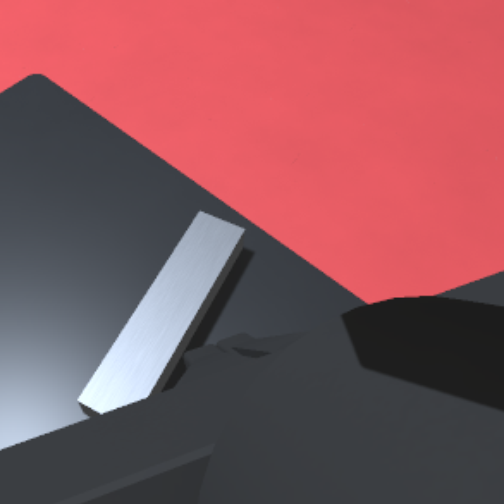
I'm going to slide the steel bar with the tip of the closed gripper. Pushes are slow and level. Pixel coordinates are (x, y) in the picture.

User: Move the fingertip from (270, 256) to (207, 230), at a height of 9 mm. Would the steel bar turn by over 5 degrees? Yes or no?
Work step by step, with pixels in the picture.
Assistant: In the picture, it goes mostly left.
The center of mass is at (169, 315).
The push's line passes above the center of mass.
Pushing left, above the center of mass, turns it counterclockwise.
Answer: Yes
